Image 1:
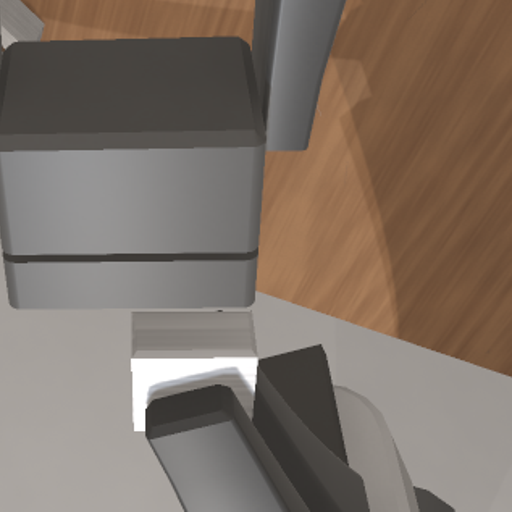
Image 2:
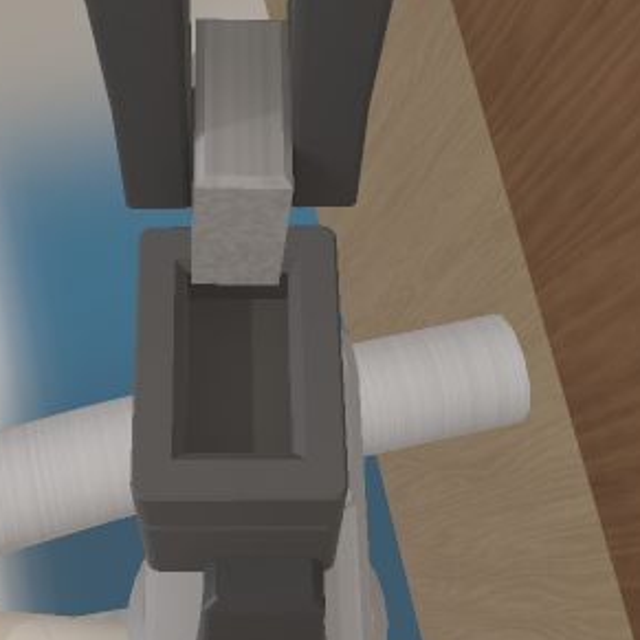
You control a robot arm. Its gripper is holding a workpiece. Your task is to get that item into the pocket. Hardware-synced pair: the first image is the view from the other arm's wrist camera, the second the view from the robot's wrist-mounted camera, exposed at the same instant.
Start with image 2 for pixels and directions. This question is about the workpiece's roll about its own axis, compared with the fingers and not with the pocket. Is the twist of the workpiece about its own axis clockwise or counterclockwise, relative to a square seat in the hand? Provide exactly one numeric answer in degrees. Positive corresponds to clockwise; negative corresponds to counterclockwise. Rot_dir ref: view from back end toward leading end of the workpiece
0
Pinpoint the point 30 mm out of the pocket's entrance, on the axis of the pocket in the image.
(235, 228)
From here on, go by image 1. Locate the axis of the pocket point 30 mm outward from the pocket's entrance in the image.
(134, 380)
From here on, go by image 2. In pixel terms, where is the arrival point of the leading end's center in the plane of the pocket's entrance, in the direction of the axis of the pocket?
(235, 281)
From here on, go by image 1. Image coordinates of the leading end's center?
(193, 330)
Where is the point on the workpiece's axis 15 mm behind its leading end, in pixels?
(191, 388)
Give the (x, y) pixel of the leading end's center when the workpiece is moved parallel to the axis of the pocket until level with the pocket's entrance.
(194, 249)
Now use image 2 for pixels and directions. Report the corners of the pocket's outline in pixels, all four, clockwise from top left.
(185, 267), (289, 267), (294, 448), (183, 448)
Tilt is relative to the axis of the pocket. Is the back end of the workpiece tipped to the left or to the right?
right
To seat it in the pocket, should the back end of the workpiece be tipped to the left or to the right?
left
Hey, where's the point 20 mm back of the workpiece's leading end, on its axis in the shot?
(242, 103)
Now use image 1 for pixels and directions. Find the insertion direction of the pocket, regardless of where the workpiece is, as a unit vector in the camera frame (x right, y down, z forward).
[-0.05, -0.81, -0.59]
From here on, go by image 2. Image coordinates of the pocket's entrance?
(238, 354)
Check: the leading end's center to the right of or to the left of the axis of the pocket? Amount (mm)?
left, 0.2 mm
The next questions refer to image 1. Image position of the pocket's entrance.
(130, 249)
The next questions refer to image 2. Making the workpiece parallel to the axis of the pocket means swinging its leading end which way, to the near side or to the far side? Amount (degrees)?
0 deg
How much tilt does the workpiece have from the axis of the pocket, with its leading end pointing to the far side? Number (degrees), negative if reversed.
0
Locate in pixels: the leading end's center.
(233, 207)
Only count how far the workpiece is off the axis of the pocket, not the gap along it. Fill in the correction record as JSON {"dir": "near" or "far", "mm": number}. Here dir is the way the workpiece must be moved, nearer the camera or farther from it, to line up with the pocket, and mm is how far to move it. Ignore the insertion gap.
{"dir": "near", "mm": 9.4}
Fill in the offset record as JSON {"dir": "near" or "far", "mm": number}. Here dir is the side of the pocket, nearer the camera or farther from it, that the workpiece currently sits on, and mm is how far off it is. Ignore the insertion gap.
{"dir": "far", "mm": 9.4}
